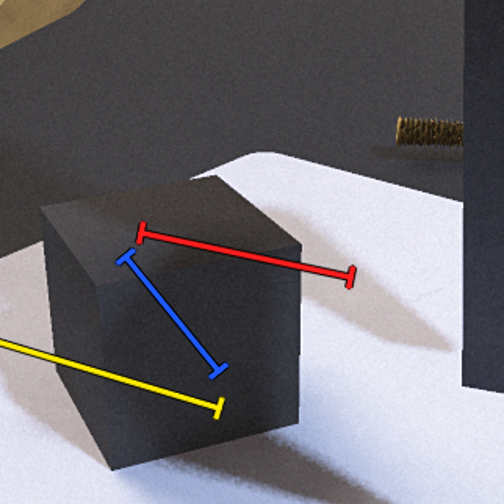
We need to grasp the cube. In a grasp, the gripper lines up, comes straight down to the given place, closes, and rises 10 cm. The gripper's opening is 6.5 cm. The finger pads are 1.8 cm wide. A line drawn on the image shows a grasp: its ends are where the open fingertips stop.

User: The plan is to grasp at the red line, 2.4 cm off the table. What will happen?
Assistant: It slips out as the fingers close.
